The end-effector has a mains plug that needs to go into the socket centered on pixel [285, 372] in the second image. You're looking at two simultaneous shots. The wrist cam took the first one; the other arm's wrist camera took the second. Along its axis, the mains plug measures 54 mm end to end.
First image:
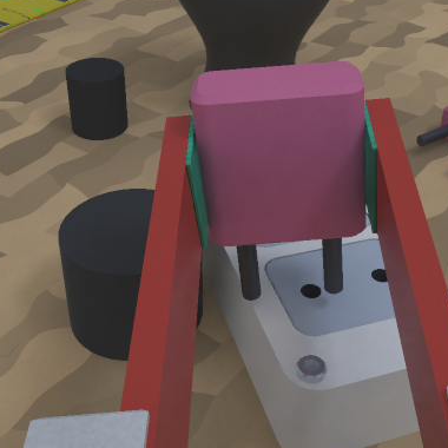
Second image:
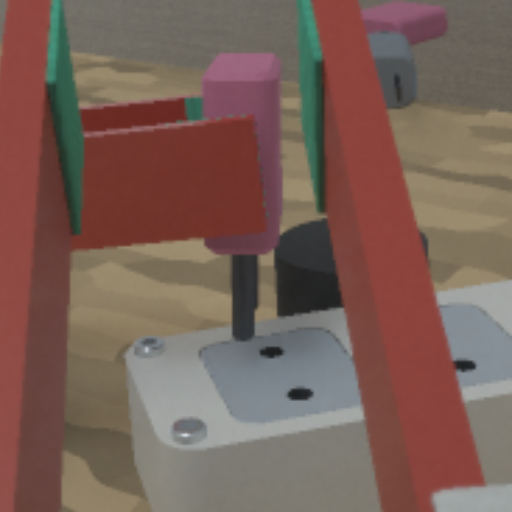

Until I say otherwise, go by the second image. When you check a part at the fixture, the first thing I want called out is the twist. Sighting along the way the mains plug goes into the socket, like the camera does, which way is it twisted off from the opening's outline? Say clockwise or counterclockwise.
clockwise
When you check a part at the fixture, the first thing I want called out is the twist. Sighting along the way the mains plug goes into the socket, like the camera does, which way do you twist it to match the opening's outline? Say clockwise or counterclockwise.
counterclockwise
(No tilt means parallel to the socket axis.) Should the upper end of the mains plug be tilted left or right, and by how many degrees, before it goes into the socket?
Left, 3 degrees
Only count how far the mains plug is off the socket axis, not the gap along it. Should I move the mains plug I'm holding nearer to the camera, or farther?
I should move it nearer.
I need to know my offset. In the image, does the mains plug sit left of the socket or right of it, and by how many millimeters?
Left of it, 7.3 mm
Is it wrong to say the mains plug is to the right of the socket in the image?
Yes
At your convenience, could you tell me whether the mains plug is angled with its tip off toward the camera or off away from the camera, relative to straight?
Toward
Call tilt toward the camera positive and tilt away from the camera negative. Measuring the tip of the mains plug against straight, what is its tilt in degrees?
+6°
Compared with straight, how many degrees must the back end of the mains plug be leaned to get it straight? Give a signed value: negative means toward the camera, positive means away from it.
-6°
